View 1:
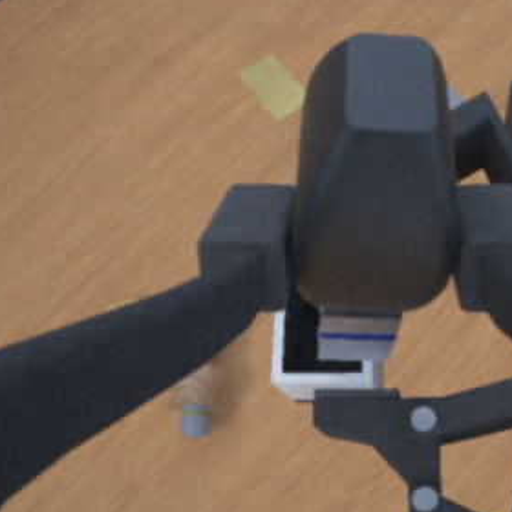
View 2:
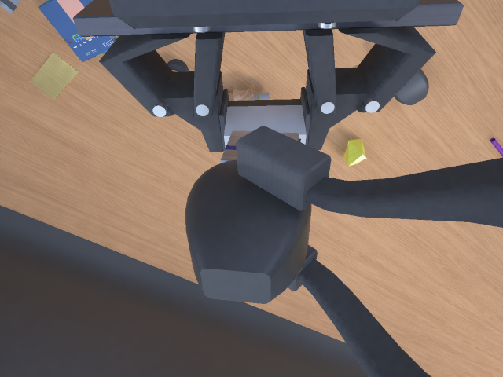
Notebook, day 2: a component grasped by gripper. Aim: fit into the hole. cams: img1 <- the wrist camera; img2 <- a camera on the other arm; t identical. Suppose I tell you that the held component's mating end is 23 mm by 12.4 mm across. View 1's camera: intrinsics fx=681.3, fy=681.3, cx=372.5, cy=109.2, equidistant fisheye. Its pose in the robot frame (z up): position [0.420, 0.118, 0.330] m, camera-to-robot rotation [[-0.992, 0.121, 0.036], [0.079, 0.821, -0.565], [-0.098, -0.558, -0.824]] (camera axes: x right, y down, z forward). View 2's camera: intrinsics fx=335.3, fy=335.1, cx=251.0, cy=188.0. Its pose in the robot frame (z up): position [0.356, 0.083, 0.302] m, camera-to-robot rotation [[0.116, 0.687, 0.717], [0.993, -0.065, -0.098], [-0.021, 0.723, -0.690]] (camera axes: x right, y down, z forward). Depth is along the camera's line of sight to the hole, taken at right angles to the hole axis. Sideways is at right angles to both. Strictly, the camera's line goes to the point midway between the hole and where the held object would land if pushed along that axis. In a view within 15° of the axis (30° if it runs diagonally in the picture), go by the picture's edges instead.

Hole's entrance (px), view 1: (323, 308)
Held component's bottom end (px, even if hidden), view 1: (353, 304)
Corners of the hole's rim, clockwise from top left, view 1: (287, 247), (363, 245), (362, 373), (281, 373)
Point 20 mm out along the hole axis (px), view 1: (303, 272)
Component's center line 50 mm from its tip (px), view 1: (380, 142)
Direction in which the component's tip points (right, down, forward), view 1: [-0.09, 0.64, 0.76]
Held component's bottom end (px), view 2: (265, 146)
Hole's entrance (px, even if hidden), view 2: (265, 155)
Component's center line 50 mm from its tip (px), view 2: (244, 246)
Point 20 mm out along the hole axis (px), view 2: (265, 194)
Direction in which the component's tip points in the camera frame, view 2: [0.13, -0.58, 0.81]
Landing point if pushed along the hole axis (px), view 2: (265, 142)
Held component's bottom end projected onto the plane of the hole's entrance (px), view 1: (355, 308)
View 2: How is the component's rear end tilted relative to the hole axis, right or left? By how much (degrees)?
Left, 6 degrees
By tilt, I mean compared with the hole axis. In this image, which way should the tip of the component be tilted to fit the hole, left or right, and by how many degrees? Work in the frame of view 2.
Left, 6 degrees
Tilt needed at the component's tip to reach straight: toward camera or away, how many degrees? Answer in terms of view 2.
Toward, 11°
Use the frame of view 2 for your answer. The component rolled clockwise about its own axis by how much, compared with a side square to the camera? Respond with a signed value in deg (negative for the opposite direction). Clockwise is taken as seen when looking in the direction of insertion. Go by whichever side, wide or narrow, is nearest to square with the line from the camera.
-11
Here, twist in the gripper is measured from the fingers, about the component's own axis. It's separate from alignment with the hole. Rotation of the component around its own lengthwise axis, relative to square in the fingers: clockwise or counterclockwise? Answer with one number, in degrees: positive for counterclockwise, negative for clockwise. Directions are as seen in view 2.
0
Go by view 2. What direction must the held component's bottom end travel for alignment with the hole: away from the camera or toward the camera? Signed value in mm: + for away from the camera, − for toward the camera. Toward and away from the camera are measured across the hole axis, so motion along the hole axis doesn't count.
6.1
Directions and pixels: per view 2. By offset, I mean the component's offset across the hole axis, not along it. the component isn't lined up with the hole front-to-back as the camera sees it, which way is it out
forward, toward the camera
